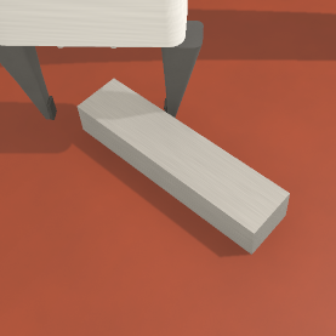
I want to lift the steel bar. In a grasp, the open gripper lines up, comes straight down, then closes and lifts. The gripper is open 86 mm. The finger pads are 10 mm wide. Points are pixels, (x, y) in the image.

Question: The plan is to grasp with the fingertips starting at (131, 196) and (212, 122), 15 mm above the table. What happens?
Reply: It's held firmly, and lifts cleanly.
